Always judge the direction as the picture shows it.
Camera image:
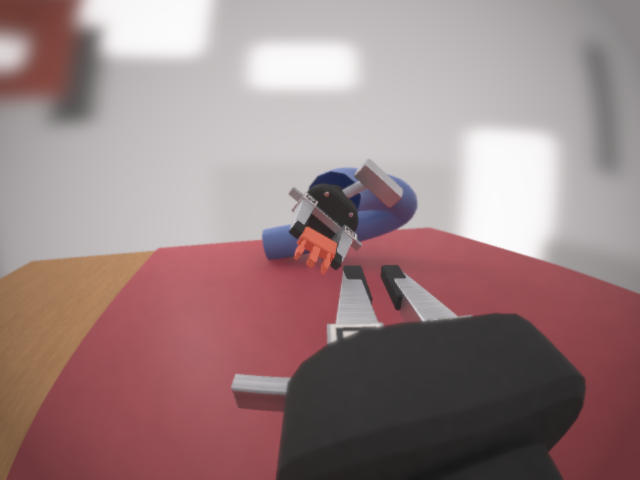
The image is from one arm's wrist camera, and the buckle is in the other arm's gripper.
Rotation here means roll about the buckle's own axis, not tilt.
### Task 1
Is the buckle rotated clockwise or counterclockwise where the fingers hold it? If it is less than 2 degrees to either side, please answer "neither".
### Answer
Counterclockwise

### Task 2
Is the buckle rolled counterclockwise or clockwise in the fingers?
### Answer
Counterclockwise
